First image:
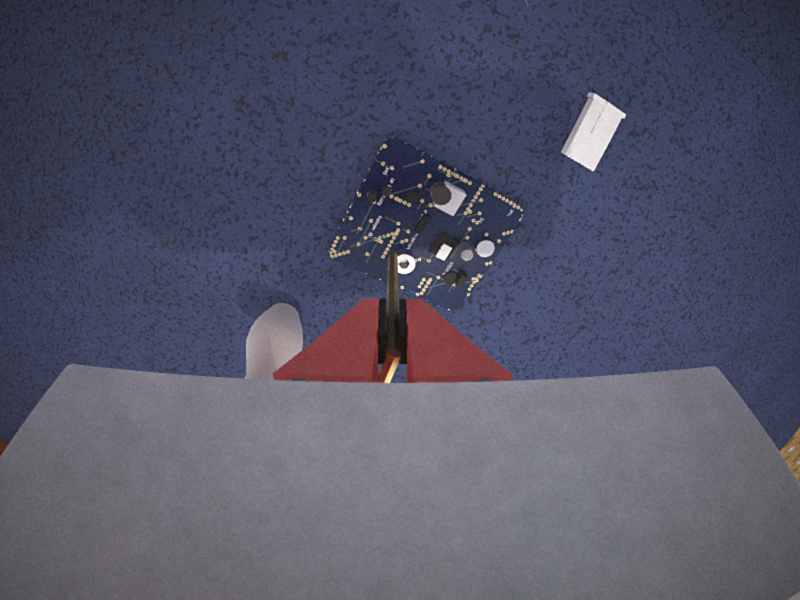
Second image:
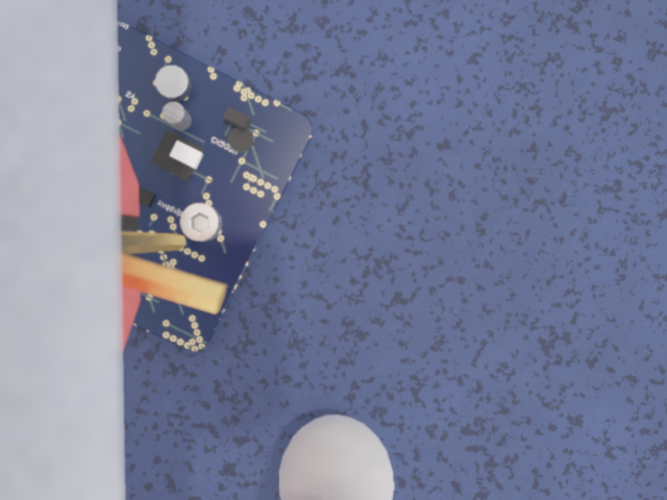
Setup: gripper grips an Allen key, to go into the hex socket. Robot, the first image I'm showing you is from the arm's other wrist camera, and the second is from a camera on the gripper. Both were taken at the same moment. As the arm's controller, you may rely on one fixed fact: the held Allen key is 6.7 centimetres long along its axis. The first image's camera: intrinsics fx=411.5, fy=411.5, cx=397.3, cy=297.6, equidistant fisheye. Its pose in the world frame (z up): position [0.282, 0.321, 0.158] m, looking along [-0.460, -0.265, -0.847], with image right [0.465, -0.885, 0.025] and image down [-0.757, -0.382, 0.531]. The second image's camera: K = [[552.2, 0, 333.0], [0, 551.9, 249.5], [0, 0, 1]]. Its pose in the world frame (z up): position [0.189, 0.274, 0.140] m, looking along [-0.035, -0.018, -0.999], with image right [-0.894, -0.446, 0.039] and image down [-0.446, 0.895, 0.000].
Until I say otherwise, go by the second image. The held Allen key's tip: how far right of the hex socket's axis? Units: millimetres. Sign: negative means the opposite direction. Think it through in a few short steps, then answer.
Tip at x=178, y=242, hex socket at x=199, y=222
Gap along the axis ≈ 1.4 mm
Pushed straight in, it lands at x=180, y=242
Its miss has a component of 19.2 px left
Scale that way ≈ 4.26 px/mm
Offset = 19.2 / 4.26 = 4.5 mm
=> -4.5

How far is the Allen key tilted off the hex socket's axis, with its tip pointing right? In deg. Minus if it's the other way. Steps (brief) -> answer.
Tip at x=178, y=242
30 mm back along its center line: x=135, y=242
If it were straight, that would be at x=138, y=239
The difference has a component of 3.1 px left
At about 5.64 px/mm, that's 3.1 / 5.64 = 0.5 mm
Its rear end leans asin(0.5 / 30) = 1° that way, so its tip points right
=> 1

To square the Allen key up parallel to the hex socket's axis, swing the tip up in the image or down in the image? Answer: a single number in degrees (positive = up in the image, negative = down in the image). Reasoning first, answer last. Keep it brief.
Tip at x=178, y=242
30 mm back along its center line: x=135, y=242
If it were straight, that would be at x=138, y=239
The difference has a component of 2.8 px down in the image
At about 5.56 px/mm, that's 2.8 / 5.56 = 0.5 mm
Its rear end leans asin(0.5 / 30) = 1° that way, so its tip points up in the image
=> -1

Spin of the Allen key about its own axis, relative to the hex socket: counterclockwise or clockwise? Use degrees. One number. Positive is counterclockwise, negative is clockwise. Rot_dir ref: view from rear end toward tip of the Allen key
10

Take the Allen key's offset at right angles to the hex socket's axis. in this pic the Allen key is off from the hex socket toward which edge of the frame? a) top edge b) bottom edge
b
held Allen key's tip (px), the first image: x=392, y=255
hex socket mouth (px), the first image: x=404, y=264
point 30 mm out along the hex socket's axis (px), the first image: x=407, y=303
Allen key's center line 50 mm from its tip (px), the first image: x=392, y=327
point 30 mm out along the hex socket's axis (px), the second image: x=165, y=213
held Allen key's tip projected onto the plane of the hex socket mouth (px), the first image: x=392, y=254

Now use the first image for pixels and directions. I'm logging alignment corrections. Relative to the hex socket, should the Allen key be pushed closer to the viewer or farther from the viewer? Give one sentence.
It should be pushed farther from the viewer.

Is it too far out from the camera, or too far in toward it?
Too far in toward the camera, 4.8 mm.
